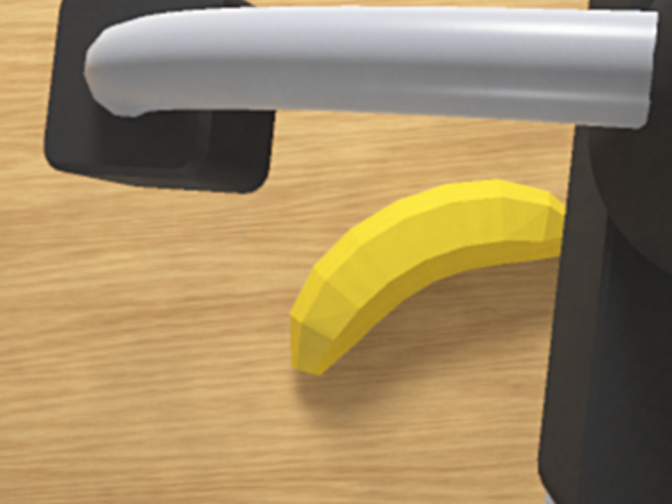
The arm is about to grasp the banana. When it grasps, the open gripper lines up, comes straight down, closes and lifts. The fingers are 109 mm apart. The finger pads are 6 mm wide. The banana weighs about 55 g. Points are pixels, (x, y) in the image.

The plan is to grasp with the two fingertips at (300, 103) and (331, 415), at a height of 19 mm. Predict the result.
It slips out of the fingers as they lift.
